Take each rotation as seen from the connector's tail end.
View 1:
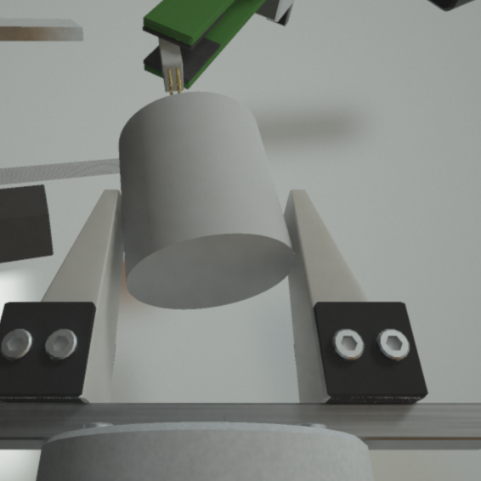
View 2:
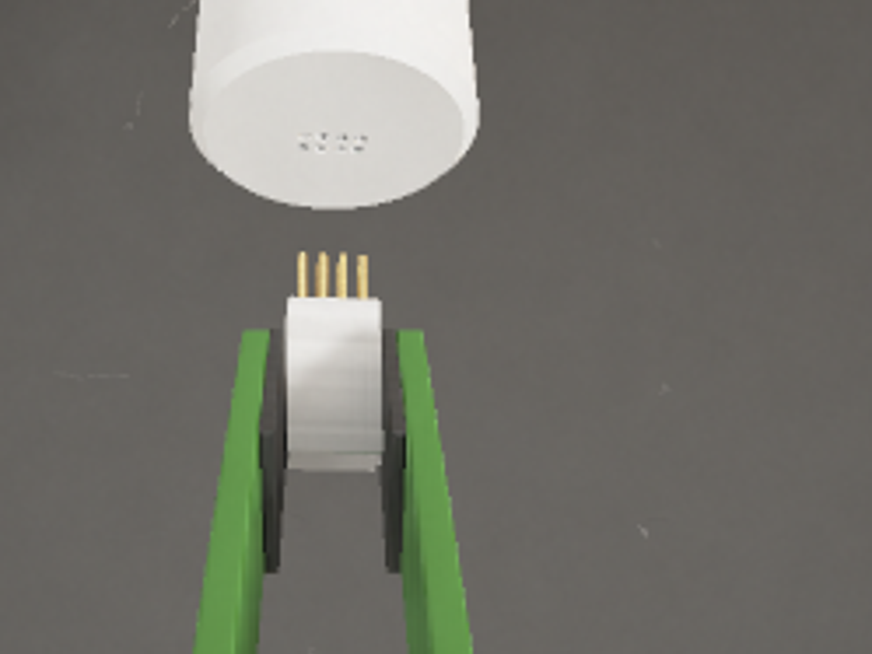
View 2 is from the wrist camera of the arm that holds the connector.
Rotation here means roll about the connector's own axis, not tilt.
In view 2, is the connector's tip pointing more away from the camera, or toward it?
Away
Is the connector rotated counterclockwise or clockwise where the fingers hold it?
Clockwise
